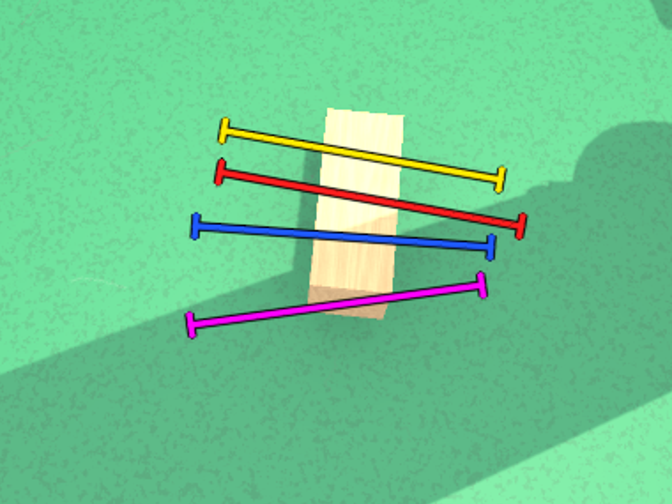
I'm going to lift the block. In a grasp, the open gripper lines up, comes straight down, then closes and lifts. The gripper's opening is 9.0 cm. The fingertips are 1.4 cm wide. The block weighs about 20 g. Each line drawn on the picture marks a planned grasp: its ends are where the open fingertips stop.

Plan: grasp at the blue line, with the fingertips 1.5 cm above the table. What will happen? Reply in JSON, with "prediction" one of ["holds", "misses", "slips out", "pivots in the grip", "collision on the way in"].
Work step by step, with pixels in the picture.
Open fingertips: (195, 226) and (490, 247)
Way in: clear.
The fingers overlap it by 1.0 cm from their tips.
Width at the pads: 2.4 cm
Once gripped, the pads press on it head-on.
Weight: about 20 g
Center of mass: (355, 214), 0.9 cm horizontally from the middle of where it's gripped
The pads can hold that.
Answer: {"prediction": "holds"}
